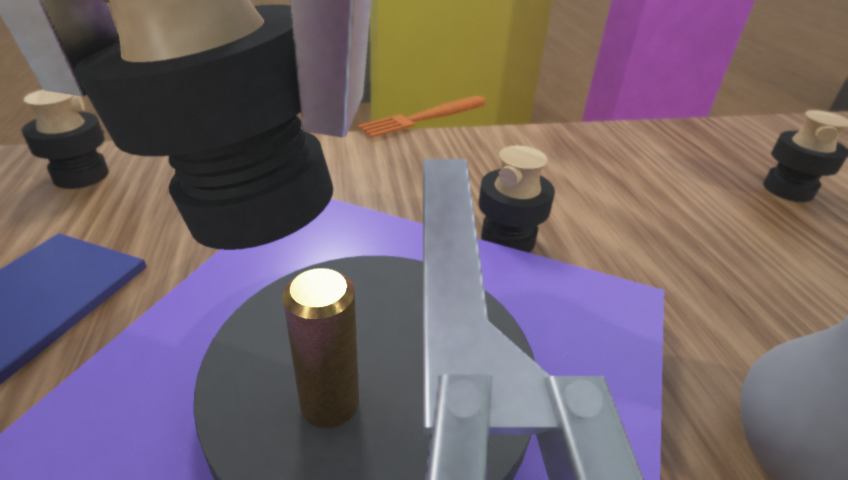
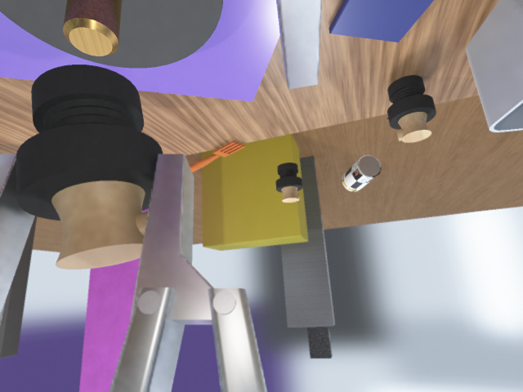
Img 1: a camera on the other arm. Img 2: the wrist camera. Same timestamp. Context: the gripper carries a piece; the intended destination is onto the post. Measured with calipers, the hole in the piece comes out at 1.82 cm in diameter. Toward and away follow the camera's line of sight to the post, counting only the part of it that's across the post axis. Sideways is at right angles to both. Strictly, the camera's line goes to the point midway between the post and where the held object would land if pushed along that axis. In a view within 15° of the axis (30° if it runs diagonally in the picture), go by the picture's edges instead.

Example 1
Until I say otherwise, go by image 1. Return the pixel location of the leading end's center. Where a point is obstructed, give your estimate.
(263, 205)
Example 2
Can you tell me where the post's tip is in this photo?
(318, 287)
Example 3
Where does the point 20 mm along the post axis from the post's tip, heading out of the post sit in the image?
(312, 222)
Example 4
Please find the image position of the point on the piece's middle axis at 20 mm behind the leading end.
(225, 113)
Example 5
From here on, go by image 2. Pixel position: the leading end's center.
(89, 98)
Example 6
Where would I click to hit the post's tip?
(91, 42)
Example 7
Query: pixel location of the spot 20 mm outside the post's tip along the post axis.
(86, 90)
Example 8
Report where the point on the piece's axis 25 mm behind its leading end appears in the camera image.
(98, 171)
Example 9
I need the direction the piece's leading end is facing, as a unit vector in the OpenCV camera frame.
[-0.26, -0.92, 0.30]
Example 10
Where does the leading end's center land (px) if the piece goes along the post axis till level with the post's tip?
(97, 21)
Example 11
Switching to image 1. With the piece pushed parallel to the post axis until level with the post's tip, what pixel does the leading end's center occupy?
(280, 308)
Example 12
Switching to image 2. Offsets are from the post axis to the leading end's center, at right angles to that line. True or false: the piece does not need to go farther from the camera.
False
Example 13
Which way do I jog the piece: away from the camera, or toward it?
away
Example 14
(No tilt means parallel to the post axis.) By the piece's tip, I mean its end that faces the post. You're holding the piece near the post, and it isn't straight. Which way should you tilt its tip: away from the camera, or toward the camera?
toward
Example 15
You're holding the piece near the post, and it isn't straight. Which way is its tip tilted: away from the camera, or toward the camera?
away
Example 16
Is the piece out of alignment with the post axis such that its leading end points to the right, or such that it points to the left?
left
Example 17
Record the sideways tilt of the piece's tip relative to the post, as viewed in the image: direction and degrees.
Left, 9°
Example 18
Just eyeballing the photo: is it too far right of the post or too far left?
It's too far right.
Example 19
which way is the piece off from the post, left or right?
right
